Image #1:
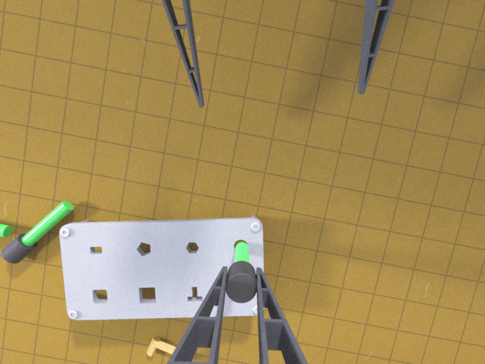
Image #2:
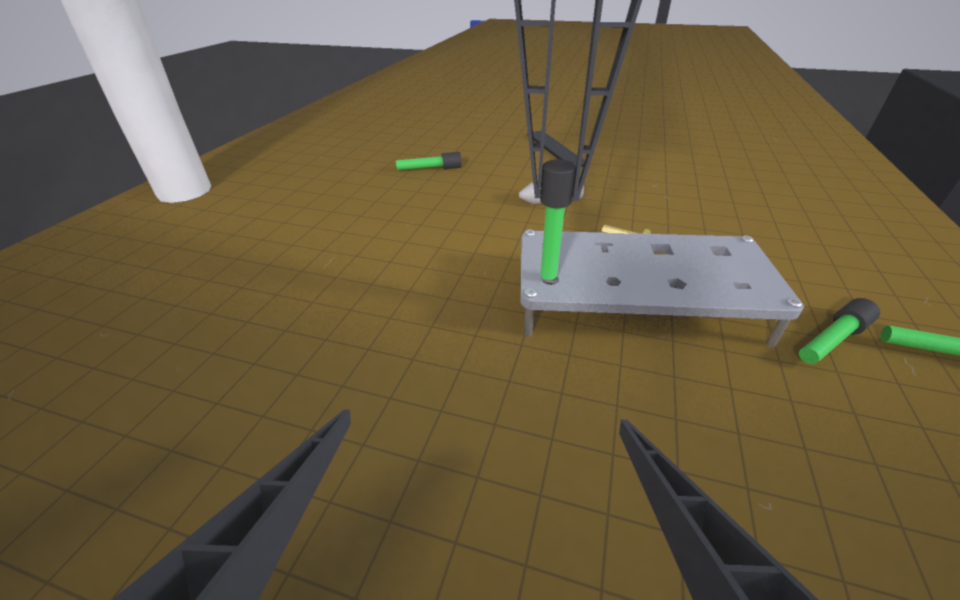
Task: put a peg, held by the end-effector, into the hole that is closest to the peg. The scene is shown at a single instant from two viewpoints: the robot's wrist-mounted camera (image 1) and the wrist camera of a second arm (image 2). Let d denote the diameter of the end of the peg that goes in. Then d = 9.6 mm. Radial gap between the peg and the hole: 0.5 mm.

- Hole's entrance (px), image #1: (240, 246)
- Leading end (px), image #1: (242, 248)
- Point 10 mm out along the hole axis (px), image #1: (240, 250)
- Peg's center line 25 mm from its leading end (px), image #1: (241, 260)
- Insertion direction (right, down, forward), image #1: [0.01, -0.11, 0.99]
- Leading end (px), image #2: (548, 274)
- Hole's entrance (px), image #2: (550, 279)
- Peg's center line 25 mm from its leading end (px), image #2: (552, 237)
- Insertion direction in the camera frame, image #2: [0.01, 0.77, 0.63]
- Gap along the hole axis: 0.3 cm
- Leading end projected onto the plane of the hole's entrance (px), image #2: (548, 278)
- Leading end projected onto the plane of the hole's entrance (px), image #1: (242, 247)
